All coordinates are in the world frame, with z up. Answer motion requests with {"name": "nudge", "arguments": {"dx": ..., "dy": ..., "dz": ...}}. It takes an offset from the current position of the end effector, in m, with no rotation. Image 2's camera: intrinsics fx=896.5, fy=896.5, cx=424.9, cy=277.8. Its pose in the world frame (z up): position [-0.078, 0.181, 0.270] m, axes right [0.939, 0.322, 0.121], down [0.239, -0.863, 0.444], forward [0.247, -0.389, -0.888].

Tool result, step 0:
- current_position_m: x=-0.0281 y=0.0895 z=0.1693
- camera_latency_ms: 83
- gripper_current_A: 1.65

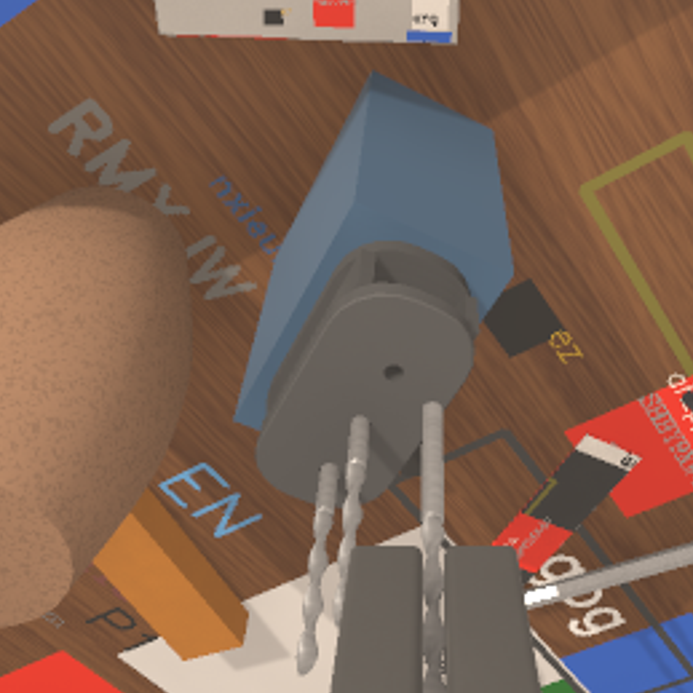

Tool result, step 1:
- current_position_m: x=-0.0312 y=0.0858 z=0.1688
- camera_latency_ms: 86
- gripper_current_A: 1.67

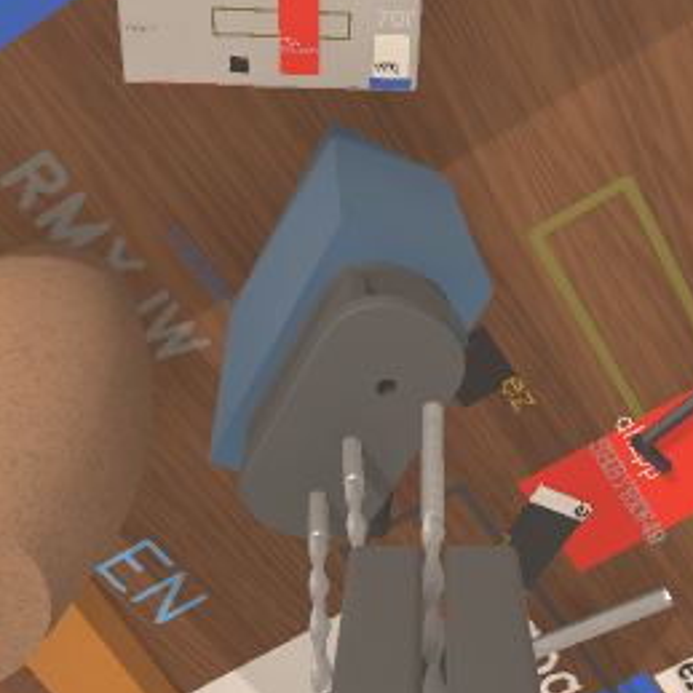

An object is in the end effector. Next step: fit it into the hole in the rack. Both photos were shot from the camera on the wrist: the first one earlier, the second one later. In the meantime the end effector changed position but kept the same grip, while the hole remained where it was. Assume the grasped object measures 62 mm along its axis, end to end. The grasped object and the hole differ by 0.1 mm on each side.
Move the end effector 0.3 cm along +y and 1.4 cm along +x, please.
{"name": "nudge", "arguments": {"dx": 0.0140, "dy": 0.0030, "dz": 0.0000}}
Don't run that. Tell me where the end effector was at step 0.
x=-0.0281 y=0.0895 z=0.1693
